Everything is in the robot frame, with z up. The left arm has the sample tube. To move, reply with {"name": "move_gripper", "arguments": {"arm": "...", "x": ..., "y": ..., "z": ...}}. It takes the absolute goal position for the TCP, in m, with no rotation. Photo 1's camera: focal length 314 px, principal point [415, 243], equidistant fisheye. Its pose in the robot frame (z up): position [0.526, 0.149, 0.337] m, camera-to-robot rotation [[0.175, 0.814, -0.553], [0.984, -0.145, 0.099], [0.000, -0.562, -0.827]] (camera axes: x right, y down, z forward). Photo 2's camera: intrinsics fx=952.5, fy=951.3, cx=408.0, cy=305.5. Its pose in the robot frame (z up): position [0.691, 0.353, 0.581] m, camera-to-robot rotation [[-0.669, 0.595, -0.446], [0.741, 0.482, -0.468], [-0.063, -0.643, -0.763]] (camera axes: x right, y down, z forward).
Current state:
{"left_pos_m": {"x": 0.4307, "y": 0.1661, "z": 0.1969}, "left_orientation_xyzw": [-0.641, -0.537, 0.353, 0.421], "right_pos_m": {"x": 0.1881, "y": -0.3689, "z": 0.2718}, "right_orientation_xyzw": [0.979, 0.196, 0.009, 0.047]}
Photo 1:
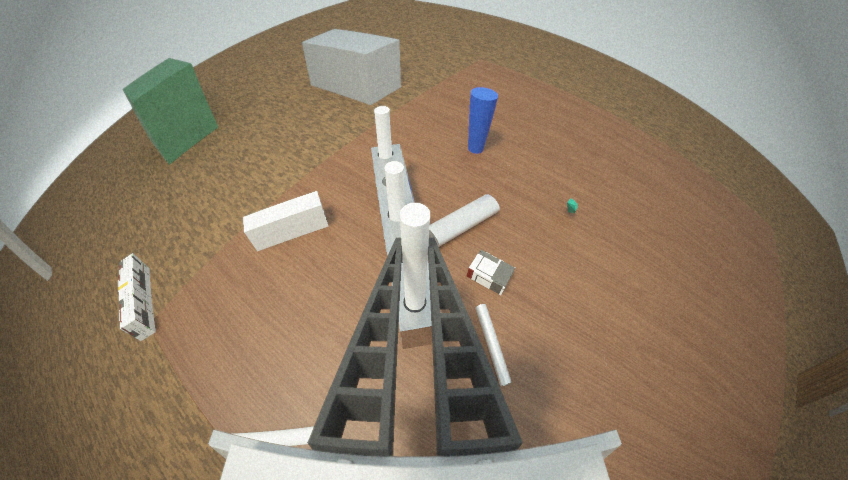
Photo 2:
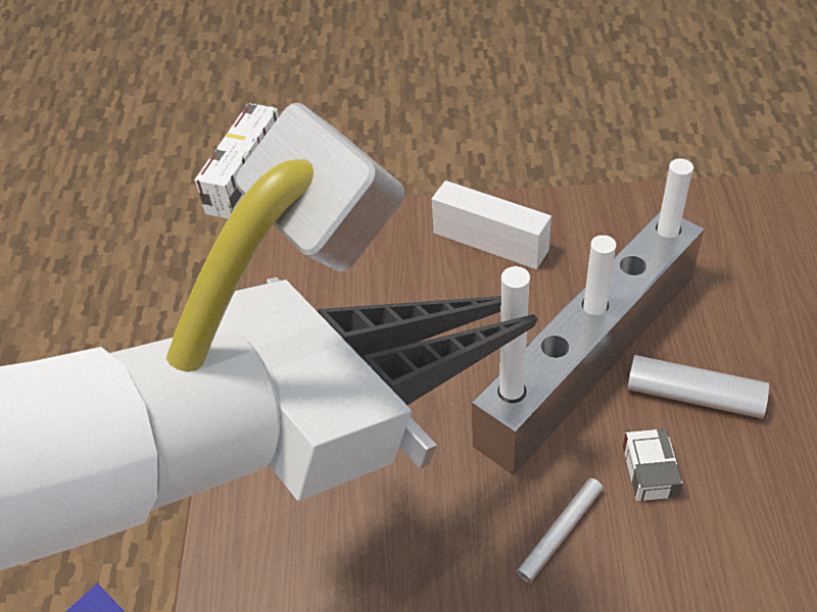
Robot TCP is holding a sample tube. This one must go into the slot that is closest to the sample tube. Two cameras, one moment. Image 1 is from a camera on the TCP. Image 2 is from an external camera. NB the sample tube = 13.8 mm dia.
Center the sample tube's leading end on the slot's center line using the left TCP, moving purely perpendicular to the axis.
{"name": "move_gripper", "arguments": {"arm": "left", "x": 0.4302, "y": 0.1661, "z": 0.1969}}
